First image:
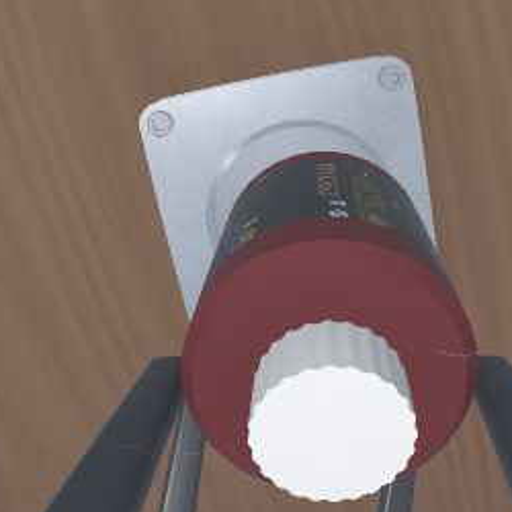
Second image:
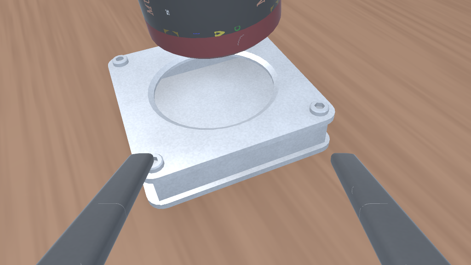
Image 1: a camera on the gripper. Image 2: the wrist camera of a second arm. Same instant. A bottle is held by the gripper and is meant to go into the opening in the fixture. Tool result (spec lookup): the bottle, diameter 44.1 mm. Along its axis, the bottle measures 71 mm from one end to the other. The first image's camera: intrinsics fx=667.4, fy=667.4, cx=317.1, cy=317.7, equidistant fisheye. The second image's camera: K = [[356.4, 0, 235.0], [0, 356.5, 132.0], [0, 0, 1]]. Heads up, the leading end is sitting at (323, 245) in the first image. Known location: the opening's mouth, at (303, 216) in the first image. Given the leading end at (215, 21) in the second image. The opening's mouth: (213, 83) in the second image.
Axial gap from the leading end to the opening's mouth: 26 mm
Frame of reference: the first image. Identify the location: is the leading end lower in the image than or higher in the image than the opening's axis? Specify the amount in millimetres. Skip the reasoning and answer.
0 mm
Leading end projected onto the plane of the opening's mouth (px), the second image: (221, 82)
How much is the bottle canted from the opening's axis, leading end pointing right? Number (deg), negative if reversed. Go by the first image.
4
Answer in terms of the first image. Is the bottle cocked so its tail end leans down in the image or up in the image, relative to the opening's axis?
Down
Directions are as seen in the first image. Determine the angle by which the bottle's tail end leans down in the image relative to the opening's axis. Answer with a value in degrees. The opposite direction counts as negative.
4
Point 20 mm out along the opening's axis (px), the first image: (308, 237)
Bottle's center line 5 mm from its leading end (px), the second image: (212, 7)
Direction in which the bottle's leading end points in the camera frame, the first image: [-0.01, -0.45, 0.89]
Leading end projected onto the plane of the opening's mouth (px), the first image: (315, 217)
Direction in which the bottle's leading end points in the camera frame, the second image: [0.11, 0.65, 0.76]
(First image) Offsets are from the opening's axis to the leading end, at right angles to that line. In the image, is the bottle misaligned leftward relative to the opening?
No
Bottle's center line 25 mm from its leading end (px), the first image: (325, 292)
